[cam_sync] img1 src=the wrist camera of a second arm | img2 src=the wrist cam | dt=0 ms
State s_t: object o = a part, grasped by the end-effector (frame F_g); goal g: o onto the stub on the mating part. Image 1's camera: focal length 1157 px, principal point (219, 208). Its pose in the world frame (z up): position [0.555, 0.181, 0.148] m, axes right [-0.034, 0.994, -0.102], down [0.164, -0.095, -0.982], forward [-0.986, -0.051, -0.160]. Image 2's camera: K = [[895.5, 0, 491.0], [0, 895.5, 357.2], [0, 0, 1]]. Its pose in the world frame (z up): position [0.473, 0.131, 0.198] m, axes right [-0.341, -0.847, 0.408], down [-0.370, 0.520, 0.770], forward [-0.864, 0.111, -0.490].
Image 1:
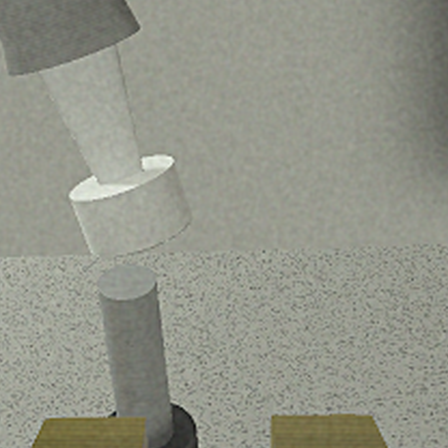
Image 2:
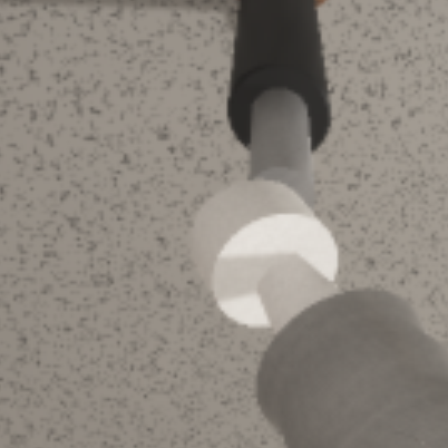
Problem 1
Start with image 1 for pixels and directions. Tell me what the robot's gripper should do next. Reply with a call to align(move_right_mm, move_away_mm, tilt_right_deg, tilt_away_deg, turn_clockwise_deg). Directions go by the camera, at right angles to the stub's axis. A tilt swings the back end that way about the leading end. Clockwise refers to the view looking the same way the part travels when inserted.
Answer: align(-3.2, 2.2, 13, -17, 0)
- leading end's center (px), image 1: (142, 234)
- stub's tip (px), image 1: (126, 281)
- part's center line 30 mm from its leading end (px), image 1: (69, 37)
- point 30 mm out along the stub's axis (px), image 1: (103, 105)
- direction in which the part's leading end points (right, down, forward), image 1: [0.31, 0.90, 0.30]
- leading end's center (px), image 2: (250, 235)
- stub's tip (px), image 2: (281, 198)
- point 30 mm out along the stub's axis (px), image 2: (283, 319)
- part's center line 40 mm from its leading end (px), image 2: (394, 438)
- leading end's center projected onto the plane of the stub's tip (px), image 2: (252, 201)
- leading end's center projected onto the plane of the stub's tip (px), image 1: (148, 287)

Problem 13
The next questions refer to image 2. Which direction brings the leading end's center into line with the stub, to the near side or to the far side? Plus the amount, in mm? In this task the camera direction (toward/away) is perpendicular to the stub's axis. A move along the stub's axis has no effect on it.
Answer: near side, 0.7 mm

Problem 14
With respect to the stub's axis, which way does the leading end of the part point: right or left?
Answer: left
